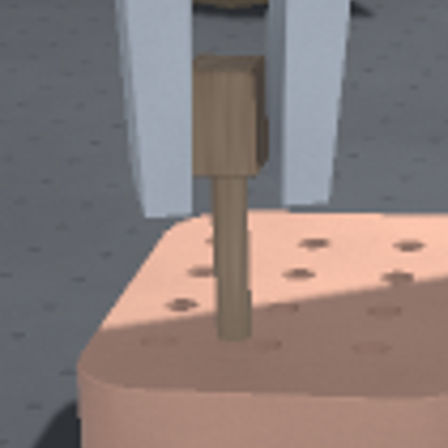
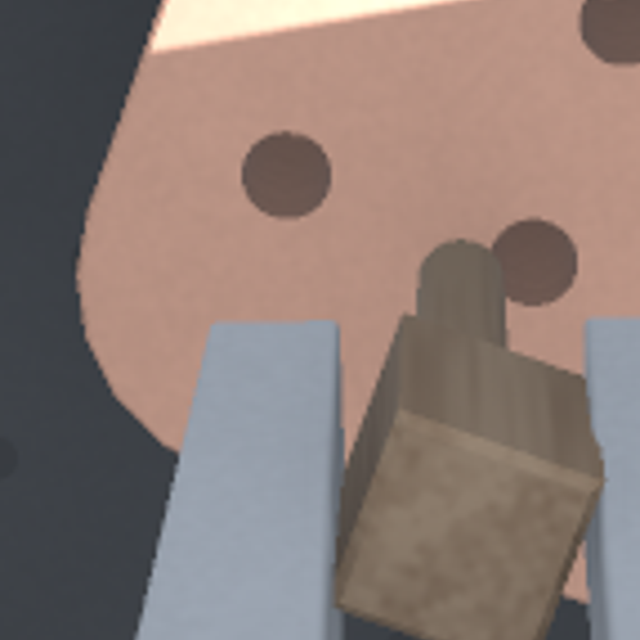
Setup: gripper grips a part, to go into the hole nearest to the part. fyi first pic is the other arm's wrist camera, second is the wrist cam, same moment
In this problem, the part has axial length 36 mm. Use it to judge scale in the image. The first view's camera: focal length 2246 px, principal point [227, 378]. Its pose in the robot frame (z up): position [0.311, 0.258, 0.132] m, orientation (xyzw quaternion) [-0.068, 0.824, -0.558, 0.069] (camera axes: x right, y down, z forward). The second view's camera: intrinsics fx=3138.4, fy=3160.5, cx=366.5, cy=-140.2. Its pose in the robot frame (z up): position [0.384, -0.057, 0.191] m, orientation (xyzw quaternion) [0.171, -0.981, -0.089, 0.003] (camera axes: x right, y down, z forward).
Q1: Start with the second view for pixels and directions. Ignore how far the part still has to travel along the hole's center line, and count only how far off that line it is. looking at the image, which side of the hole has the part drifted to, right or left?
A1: left
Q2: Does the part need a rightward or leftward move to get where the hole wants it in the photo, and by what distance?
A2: Rightward, 3.9 mm
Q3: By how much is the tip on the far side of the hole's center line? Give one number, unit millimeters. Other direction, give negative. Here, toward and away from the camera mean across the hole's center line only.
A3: 0.2
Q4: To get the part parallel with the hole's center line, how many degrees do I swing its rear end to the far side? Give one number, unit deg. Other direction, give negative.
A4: 0
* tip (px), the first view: [234, 334]
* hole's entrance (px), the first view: [263, 344]
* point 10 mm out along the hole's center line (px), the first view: [261, 272]
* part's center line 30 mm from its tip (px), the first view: [225, 109]
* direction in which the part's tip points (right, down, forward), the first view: [0.04, 0.93, 0.37]
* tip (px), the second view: [460, 281]
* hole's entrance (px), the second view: [533, 262]
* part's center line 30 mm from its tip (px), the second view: [464, 494]
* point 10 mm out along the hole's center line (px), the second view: [538, 323]
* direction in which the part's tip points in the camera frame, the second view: [0.02, -0.18, 0.98]
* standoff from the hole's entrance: 1.9 mm
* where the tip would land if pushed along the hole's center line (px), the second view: [460, 270]
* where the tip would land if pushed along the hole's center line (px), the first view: [235, 348]
